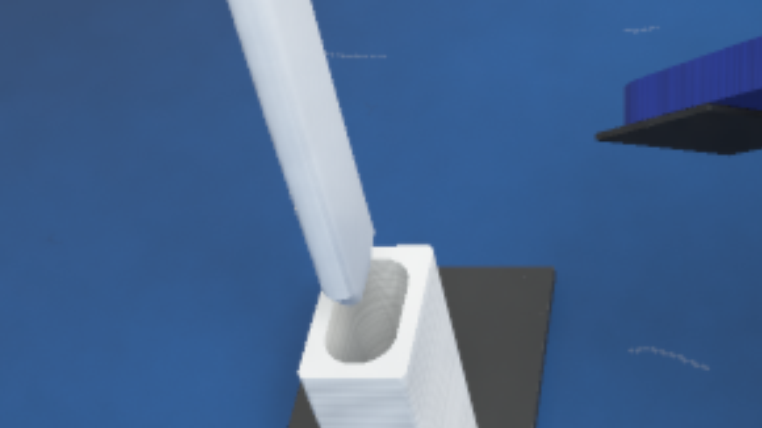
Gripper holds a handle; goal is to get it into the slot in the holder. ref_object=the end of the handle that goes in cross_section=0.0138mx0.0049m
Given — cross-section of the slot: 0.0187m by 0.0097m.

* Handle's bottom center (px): (355, 281)
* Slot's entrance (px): (367, 309)
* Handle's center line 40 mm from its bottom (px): (278, 28)
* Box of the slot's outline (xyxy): [324, 258, 409, 363]
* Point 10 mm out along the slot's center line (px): (350, 255)
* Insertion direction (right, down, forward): [0.09, 0.64, 0.76]
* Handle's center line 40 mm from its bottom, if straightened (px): (278, 28)
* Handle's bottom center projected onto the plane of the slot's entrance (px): (363, 307)

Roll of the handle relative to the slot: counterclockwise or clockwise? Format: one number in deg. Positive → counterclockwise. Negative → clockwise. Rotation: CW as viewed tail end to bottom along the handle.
0

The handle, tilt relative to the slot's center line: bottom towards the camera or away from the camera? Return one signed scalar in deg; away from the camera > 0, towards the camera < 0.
0
